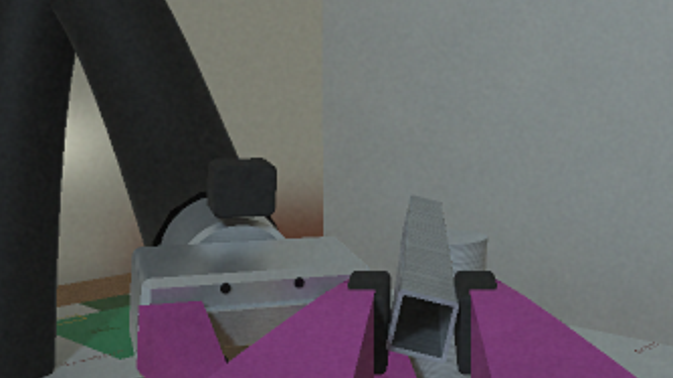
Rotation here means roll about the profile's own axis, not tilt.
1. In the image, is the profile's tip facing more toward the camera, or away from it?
Away

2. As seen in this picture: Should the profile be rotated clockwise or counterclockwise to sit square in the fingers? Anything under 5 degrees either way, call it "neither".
Counterclockwise

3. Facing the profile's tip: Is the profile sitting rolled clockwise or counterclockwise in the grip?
Counterclockwise

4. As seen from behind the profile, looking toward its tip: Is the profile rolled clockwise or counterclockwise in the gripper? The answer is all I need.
Clockwise

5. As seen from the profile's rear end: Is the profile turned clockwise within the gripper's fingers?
Yes
